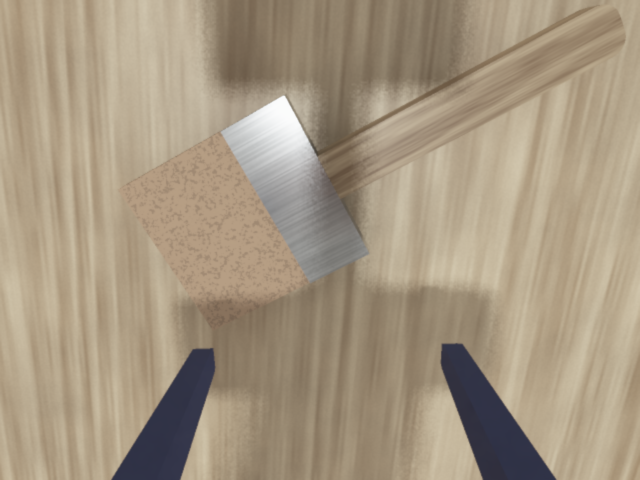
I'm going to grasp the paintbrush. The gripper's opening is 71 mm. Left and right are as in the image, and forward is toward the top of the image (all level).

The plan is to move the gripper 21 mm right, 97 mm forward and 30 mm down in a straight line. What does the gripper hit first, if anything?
Nothing
